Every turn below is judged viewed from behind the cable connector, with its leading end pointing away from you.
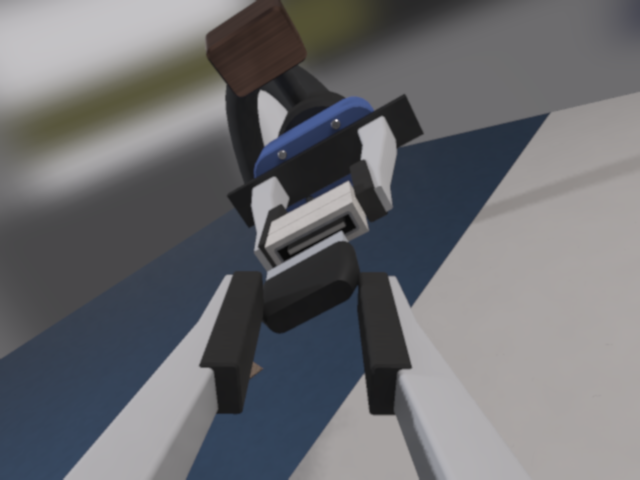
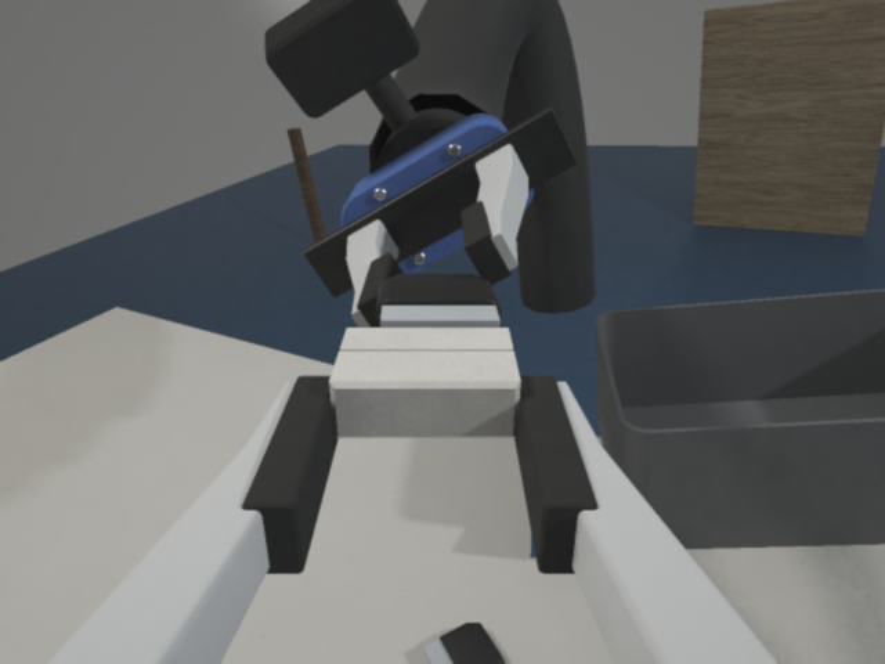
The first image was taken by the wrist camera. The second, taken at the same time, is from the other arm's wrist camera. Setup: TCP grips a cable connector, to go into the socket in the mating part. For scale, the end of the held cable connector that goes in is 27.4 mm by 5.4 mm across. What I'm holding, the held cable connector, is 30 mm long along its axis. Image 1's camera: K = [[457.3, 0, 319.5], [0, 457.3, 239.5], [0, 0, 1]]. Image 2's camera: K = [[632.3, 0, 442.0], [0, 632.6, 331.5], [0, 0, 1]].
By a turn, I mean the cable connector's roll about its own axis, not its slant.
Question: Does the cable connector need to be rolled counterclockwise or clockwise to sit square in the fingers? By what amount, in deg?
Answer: clockwise, 31°

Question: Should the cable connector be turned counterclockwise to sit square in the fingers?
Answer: no
